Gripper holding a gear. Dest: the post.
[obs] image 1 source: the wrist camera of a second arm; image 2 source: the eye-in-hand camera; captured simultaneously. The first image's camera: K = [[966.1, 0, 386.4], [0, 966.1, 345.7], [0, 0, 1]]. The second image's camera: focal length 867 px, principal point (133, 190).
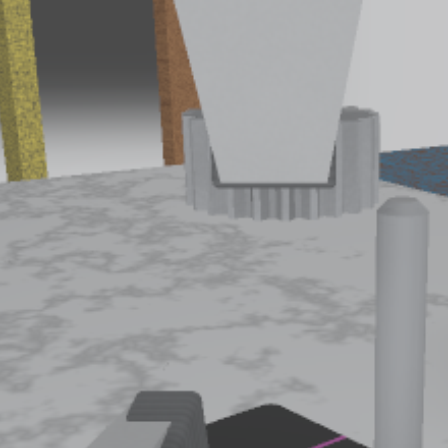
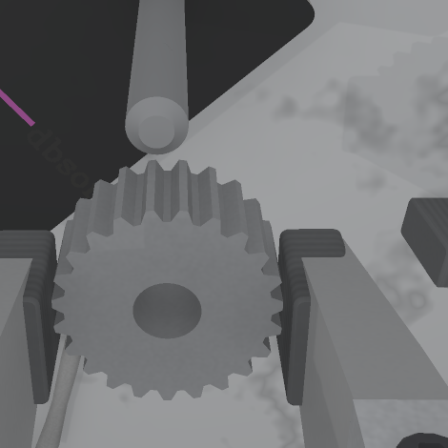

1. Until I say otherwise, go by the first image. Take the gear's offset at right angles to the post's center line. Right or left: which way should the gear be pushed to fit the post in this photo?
It should be pushed to the right.

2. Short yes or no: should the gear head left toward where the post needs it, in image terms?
No

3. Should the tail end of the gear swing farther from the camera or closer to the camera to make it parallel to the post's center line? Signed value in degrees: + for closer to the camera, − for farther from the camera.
0

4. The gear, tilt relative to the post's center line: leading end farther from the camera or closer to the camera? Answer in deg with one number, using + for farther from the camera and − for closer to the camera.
0

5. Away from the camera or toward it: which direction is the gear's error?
Toward the camera.

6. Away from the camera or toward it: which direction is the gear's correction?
Away from the camera.

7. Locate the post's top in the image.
(403, 199)

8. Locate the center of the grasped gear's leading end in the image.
(283, 200)

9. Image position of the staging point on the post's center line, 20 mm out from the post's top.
(405, 79)

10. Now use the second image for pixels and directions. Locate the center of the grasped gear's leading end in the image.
(167, 254)

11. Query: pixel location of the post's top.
(156, 132)

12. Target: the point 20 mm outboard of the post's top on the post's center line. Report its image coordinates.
(153, 202)

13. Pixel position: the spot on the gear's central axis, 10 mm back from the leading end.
(167, 292)

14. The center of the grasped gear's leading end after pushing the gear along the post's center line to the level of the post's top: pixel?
(167, 253)

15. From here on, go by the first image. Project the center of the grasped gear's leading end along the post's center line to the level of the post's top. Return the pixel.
(283, 201)

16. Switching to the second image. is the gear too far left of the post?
no

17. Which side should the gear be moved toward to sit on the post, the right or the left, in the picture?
left
